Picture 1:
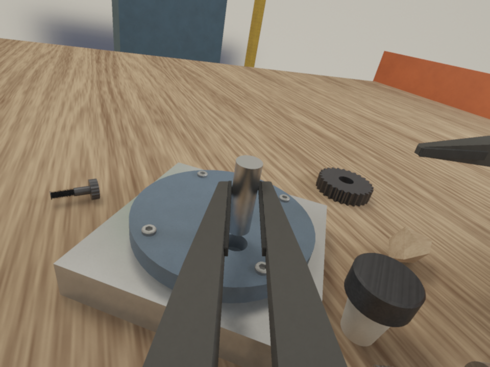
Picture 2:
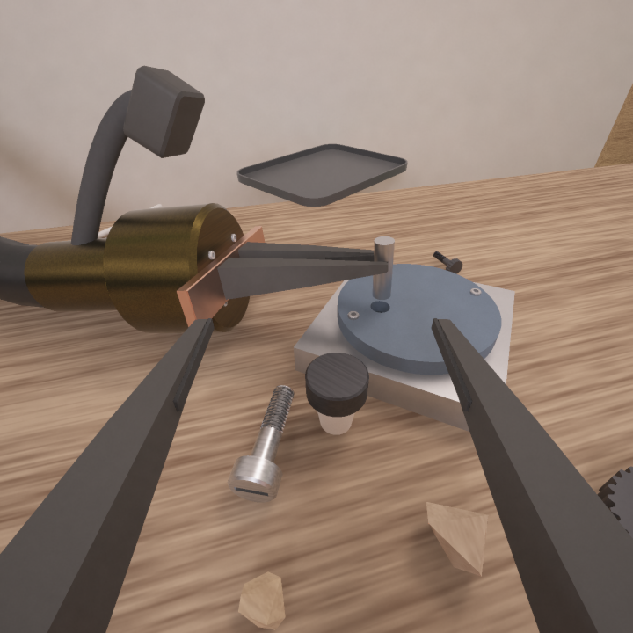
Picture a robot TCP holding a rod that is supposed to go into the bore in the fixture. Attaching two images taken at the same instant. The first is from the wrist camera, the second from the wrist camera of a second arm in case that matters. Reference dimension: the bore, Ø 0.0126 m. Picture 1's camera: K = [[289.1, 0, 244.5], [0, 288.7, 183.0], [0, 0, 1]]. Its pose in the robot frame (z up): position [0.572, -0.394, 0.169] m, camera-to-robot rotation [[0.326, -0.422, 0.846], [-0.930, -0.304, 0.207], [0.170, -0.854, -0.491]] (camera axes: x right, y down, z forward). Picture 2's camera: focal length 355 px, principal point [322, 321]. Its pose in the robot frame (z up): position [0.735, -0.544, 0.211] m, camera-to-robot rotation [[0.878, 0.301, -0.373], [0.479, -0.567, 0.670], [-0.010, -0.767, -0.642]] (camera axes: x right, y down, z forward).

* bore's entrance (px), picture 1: [235, 242]
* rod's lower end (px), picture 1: [238, 227]
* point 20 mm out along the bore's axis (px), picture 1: [241, 209]
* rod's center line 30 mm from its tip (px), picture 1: [247, 174]
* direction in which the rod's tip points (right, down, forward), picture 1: [-0.14, 0.83, 0.54]
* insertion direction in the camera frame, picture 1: [-0.17, 0.85, 0.49]
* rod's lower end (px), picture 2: [381, 294]
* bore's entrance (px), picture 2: [380, 306]
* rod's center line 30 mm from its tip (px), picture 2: [383, 250]
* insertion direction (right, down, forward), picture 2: [0.01, 0.77, 0.64]
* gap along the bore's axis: 9.4 mm
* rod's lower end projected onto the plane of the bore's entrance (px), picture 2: [380, 306]
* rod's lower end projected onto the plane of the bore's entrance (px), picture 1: [235, 242]

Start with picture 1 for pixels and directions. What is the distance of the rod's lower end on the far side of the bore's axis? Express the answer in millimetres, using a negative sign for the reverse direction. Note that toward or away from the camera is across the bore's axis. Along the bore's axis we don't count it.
0.0

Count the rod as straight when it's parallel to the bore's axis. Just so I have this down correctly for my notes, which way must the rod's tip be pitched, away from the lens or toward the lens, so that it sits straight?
Toward

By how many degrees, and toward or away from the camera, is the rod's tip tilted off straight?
3 degrees, away from the camera.

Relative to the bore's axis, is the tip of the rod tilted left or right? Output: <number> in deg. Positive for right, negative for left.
+1

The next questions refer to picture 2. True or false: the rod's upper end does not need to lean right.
false

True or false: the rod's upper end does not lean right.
true
